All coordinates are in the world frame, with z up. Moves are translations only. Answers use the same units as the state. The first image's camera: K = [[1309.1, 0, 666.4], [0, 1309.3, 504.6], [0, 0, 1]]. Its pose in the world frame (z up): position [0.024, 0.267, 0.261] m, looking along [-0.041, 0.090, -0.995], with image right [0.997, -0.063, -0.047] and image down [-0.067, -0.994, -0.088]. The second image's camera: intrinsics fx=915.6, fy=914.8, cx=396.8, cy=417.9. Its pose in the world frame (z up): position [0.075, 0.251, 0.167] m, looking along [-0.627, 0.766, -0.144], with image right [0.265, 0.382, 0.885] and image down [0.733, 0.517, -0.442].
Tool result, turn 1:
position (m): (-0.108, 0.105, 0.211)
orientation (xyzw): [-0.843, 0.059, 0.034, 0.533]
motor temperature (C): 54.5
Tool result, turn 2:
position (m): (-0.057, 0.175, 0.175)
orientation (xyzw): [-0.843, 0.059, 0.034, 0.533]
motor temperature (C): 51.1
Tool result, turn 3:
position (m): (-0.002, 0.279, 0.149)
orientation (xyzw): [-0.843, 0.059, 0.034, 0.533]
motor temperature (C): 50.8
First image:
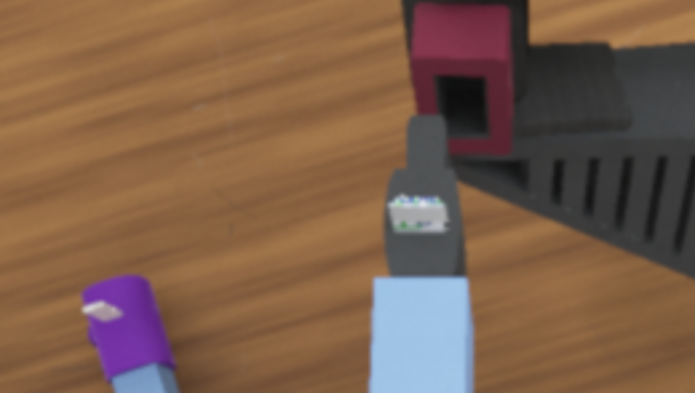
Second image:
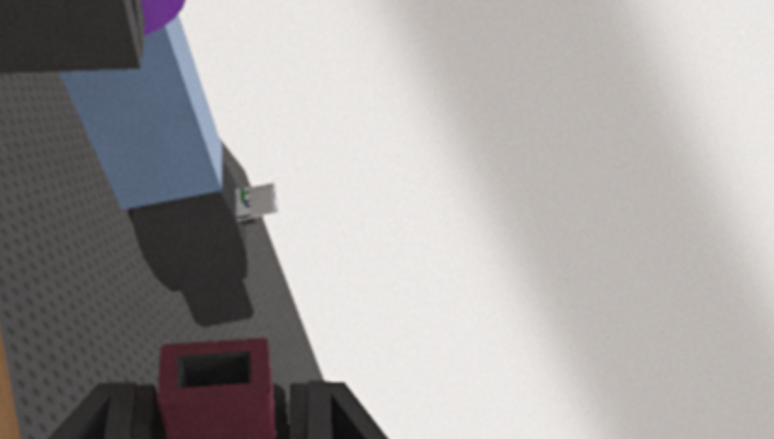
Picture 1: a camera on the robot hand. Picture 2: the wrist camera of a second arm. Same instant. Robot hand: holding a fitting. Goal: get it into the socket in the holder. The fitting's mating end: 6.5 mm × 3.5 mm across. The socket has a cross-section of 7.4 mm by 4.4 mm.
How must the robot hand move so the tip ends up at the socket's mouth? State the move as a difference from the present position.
(0.002, 0.004, -0.005)
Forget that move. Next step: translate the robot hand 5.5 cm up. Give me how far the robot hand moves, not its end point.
(0.000, 0.000, 0.055)
